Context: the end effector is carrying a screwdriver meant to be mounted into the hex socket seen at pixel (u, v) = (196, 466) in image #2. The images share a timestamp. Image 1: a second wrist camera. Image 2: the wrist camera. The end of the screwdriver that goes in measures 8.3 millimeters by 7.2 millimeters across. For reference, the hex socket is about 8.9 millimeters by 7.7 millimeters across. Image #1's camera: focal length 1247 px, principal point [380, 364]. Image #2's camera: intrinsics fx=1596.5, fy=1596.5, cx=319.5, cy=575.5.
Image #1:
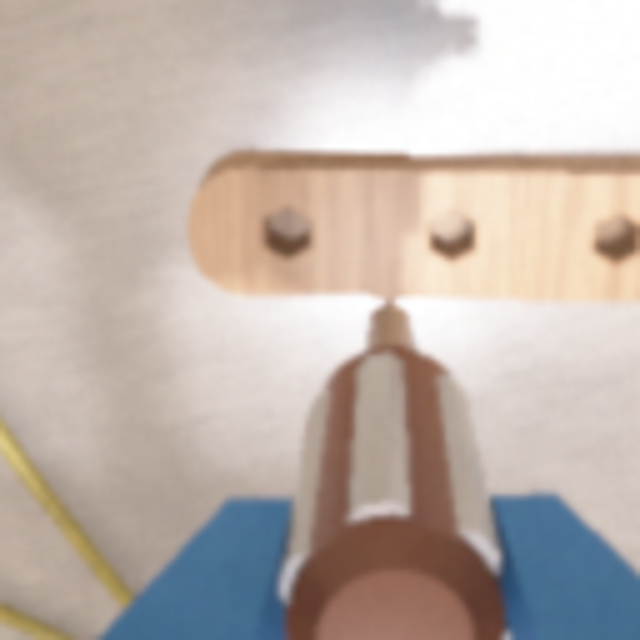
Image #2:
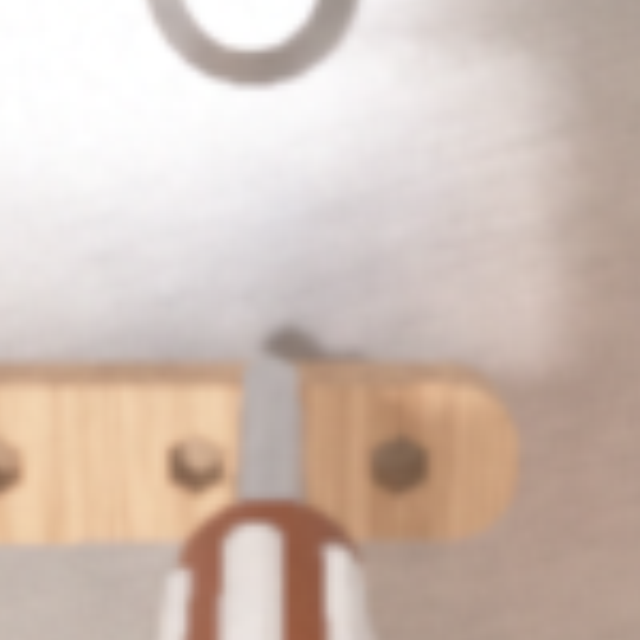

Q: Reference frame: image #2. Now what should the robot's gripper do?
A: Swing the screwdriver's rear end 8.5 degrees toward the viewer, pivoting on its tip. Shift the screwdriver 9 mm to the left and 14 mm away from the viewer. Then slide it straight in.
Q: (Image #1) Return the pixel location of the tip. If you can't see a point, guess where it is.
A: [389, 321]
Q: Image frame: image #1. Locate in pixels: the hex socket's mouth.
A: [452, 236]
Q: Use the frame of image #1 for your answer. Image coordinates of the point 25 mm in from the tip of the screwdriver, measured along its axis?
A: [390, 365]
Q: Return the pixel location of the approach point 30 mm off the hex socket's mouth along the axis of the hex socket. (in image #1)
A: [461, 306]
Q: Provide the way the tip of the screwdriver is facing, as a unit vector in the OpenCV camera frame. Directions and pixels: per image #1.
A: [0.00, -0.29, 0.96]
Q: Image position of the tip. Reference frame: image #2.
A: [271, 381]
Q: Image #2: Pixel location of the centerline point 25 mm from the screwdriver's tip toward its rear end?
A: [270, 473]
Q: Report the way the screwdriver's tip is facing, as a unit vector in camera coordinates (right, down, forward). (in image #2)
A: [-0.02, -0.54, 0.84]
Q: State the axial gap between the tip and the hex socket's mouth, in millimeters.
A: 5 mm
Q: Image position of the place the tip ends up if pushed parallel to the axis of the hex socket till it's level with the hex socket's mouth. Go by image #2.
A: [271, 370]
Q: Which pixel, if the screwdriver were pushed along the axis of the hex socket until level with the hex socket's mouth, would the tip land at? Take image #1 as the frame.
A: [389, 310]
